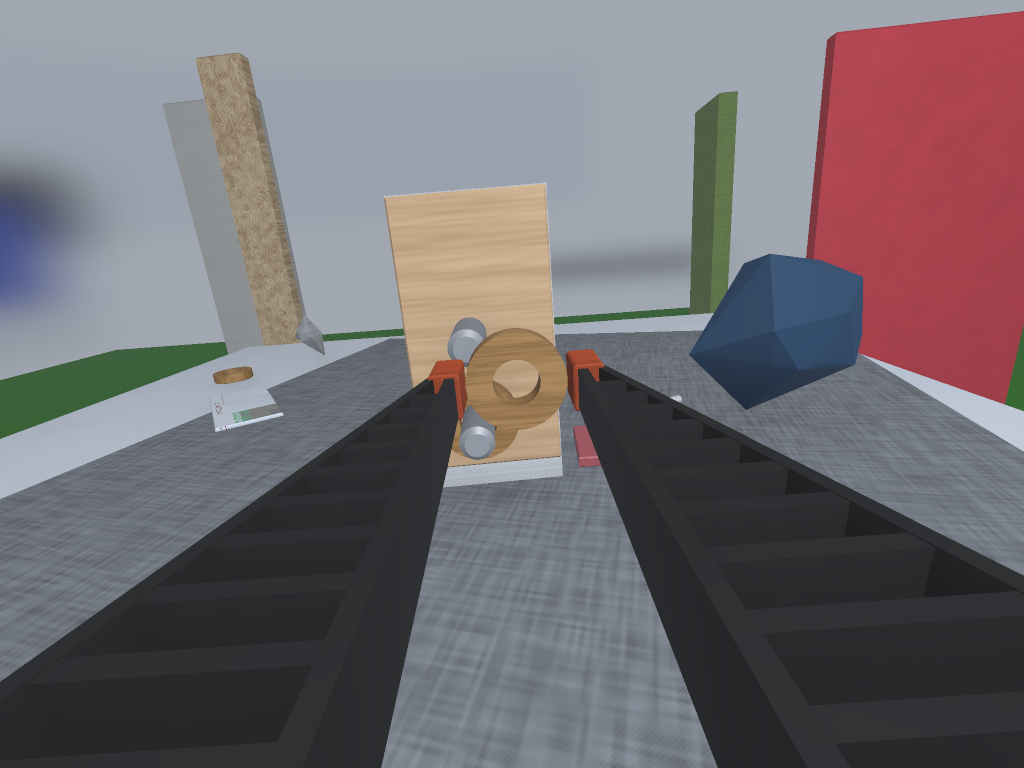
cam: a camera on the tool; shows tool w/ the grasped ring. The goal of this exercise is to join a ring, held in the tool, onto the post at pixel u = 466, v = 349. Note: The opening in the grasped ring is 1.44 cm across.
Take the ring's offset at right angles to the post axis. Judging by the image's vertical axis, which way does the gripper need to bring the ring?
Up

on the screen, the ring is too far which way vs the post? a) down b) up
a

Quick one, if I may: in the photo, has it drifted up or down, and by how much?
Down, 8.1 mm

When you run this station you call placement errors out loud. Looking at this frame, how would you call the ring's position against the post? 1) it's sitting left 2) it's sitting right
2

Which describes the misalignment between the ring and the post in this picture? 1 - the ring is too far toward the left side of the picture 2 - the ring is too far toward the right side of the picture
2
